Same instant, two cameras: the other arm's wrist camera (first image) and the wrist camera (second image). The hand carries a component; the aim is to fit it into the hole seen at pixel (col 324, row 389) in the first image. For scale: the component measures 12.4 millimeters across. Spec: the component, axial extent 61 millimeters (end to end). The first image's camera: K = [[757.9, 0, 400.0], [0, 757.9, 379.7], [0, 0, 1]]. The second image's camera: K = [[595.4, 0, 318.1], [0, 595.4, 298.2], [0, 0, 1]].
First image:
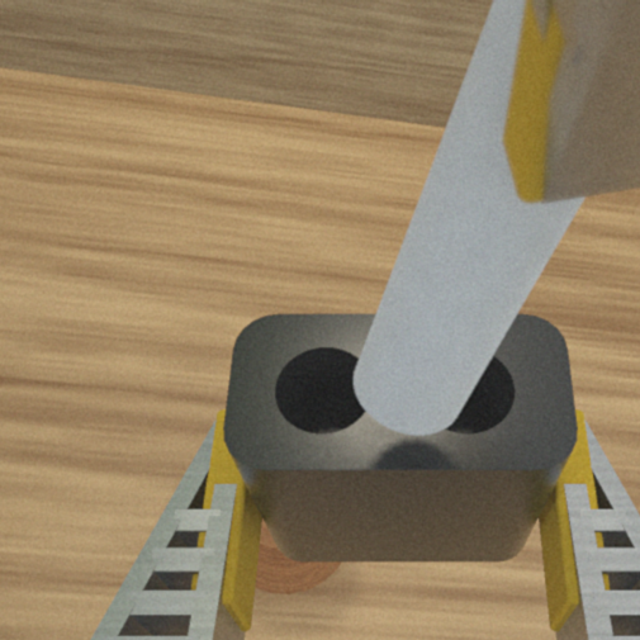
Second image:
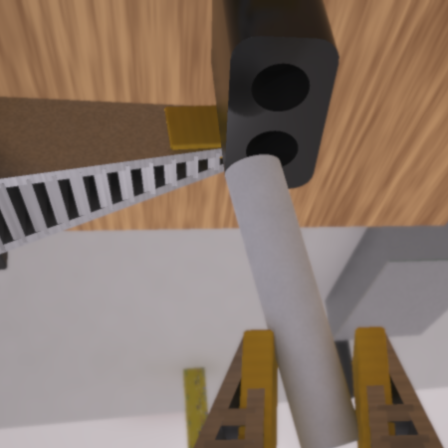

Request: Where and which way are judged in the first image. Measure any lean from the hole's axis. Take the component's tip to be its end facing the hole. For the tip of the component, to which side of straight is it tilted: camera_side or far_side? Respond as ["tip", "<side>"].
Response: ["tip", "camera_side"]

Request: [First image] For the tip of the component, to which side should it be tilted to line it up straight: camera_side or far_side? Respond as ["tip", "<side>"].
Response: ["tip", "far_side"]
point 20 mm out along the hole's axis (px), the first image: [307, 302]
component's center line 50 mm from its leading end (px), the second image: [316, 391]
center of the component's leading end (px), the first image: [408, 388]
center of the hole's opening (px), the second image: [280, 88]

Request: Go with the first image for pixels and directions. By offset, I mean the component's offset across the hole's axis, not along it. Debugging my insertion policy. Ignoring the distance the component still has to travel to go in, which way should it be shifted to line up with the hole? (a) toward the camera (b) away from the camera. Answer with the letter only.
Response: b

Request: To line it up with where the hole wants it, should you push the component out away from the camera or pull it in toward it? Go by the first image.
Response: Push out
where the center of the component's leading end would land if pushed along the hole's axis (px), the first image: [407, 437]
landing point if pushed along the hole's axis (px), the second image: [246, 126]
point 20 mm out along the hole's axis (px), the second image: [294, 155]
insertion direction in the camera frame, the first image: [0.00, 0.48, 0.88]
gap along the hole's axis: 13.3 mm
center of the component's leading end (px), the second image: [252, 169]
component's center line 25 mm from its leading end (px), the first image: [490, 215]
